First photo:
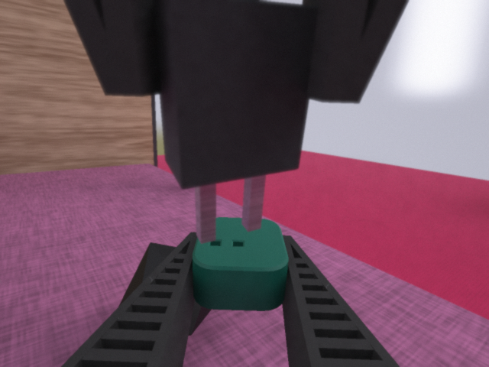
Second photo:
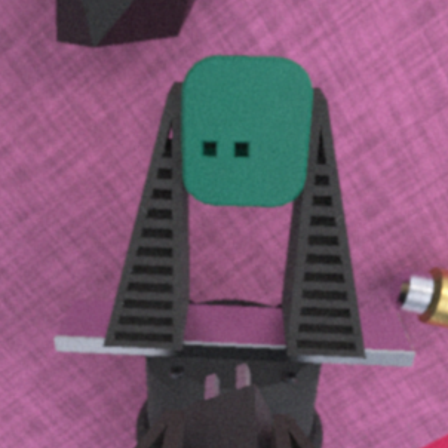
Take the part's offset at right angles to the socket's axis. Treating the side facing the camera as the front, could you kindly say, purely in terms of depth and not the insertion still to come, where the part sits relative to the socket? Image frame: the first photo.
In front of it
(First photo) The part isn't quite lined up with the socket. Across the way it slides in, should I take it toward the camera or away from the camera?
away
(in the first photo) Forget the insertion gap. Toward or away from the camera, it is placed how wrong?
Too much toward the camera
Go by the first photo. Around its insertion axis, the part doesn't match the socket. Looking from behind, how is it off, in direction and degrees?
Counter-clockwise by 26°
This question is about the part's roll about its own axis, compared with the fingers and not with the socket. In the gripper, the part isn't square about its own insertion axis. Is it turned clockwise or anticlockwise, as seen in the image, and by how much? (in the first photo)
anticlockwise, 26°
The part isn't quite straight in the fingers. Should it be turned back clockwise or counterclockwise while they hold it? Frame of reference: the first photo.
It should be turned back clockwise, 26 degrees.
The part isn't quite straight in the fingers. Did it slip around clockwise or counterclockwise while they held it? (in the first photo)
It slipped around counterclockwise, 26 degrees.
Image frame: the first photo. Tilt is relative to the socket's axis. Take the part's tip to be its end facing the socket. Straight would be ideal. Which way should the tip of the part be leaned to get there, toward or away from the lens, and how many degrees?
Toward the lens, 9°
